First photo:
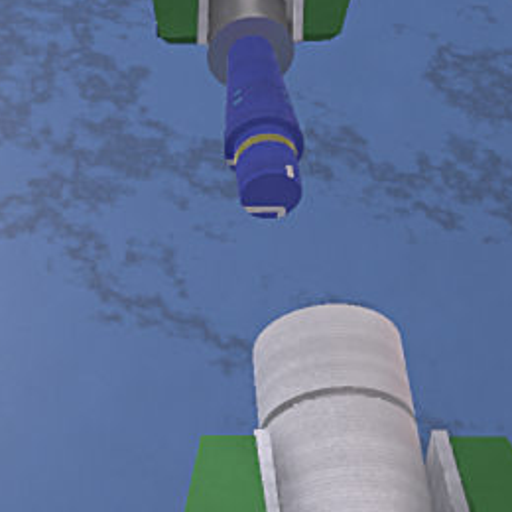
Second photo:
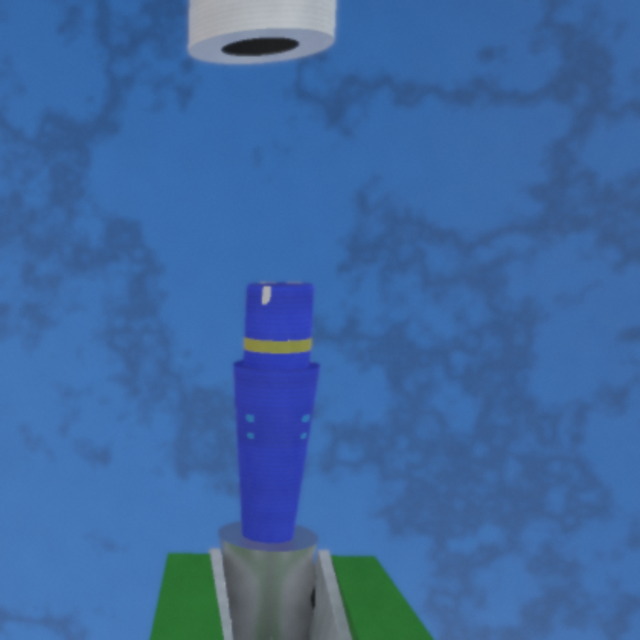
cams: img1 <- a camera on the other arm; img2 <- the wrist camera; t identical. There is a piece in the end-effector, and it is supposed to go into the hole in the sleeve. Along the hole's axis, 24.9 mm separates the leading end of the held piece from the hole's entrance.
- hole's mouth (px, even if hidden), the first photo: (326, 350)
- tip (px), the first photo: (271, 196)
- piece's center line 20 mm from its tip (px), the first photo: (256, 97)
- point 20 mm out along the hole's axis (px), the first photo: (307, 212)
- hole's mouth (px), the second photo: (259, 47)
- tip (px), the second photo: (280, 284)
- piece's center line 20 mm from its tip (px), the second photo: (271, 455)
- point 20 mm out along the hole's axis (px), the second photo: (253, 239)
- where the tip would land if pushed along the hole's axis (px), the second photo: (288, 51)
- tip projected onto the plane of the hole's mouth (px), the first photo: (290, 363)
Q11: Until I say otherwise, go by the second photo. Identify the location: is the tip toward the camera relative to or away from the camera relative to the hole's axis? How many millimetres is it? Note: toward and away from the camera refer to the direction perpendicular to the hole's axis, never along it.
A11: 2.8 mm away
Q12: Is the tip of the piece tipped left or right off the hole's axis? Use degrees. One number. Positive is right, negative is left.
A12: 1
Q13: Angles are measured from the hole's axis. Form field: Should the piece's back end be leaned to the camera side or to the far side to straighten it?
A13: The back end should be leaned 5° to the camera side.
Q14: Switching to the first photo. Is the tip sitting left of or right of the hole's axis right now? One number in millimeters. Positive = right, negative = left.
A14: -3.8
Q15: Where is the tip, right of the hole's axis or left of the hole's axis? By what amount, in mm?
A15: 3.8 mm left
